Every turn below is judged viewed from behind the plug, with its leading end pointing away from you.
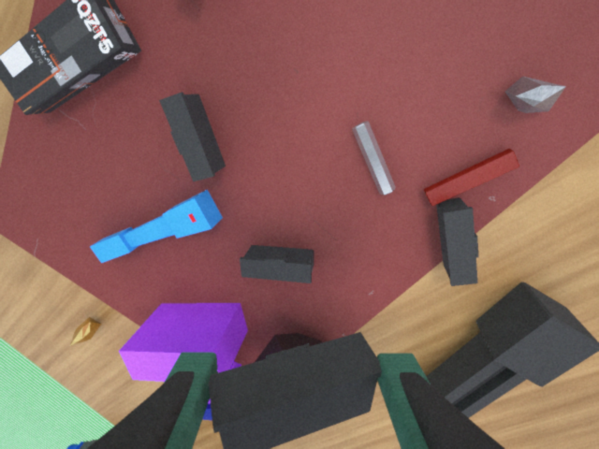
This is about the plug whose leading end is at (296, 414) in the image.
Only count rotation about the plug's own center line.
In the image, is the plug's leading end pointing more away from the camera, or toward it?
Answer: Away
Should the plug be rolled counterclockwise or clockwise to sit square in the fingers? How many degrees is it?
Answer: Clockwise, 19 deg
